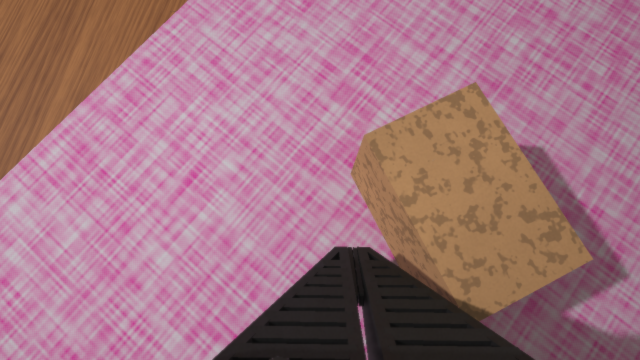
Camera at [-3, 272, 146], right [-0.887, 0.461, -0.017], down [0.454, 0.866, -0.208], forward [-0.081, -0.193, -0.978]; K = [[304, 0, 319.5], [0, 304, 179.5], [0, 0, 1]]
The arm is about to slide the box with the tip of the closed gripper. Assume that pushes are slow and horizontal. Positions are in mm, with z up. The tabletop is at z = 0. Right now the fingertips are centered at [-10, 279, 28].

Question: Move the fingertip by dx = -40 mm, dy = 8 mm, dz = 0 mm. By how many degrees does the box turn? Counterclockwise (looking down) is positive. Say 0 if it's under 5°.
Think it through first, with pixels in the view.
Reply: The push goes from [351, 252] to [454, 221].
In the view, it goes mostly right.
The center of mass is at [440, 205].
The push's line passes below the center of mass.
Pushing right, below the center of mass, turns it counterclockwise.
Answer: 43
